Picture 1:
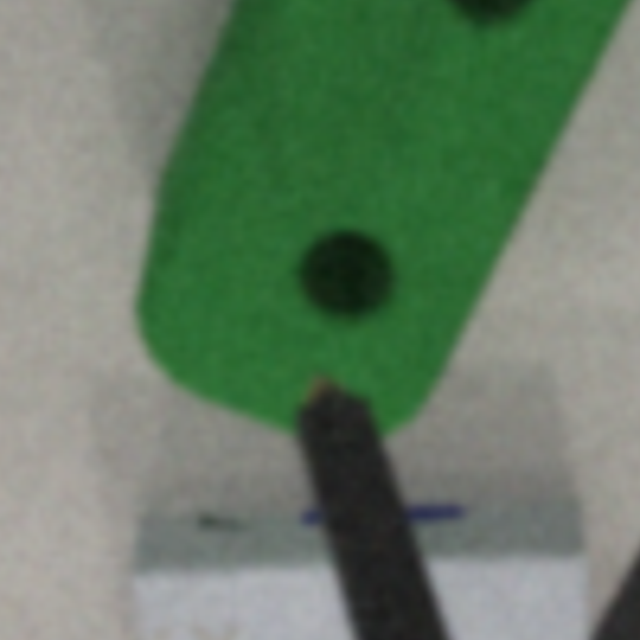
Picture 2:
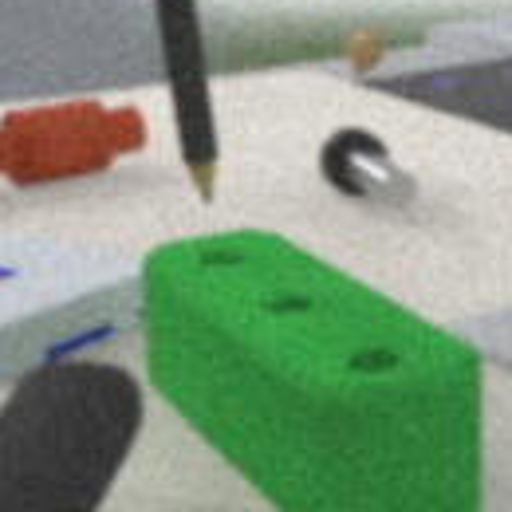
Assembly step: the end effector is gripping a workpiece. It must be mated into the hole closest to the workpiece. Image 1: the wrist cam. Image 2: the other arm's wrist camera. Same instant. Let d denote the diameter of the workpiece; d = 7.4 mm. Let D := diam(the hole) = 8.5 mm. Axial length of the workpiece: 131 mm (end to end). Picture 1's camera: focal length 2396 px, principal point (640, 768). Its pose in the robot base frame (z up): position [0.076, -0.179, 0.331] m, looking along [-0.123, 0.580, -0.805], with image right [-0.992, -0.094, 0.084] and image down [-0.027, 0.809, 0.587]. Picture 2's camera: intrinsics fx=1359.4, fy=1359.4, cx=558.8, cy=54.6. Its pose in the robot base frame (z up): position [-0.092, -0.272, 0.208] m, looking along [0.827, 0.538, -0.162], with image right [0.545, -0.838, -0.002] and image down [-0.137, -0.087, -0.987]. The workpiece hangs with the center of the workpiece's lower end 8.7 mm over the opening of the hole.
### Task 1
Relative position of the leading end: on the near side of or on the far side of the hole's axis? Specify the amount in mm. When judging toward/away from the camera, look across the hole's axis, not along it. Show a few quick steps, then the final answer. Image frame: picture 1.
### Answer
Picture 1: leading end at (319, 376), hole at (347, 277)
Picture 2: leading end at (208, 204), hole at (222, 257)
Let g be the gap along the axis, d the offset away from picture 1's camera, and s the offset to the right in picture 1
s ≈ -2.1 mm
In picture 1 it looks 8.6 mm out along the axis: 0.41 g + 0.91 d + 0.01 s = 8.6
In picture 2 it looks 10.0 mm out along the axis: 0.95 g + 0.22 d - 0.2 s = 10.0
Solving: g = 8.8 mm, d = 5.5 mm
Answer: far side, 5.5 mm

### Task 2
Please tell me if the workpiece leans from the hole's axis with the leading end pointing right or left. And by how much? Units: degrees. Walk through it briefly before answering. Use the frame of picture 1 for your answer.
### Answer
Leading end at (319, 376)
30 mm back along its center line: (371, 545)
If it were straight, that would be at (309, 552)
The difference has a component of 61.7 px right
At about 13.01 px/mm, that's 61.7 / 13.01 = 4.7 mm
Its tail end leans asin(4.7 / 30) = 9° that way, so its leading end points left
Answer: left, 9 degrees
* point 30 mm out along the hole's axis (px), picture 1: (341, 437)
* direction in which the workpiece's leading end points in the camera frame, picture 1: [-0.24, -0.57, 0.79]
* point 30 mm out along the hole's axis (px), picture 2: (215, 98)
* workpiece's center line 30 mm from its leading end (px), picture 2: (183, 52)
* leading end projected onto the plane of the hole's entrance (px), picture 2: (210, 249)
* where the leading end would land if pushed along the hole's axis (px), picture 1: (321, 332)
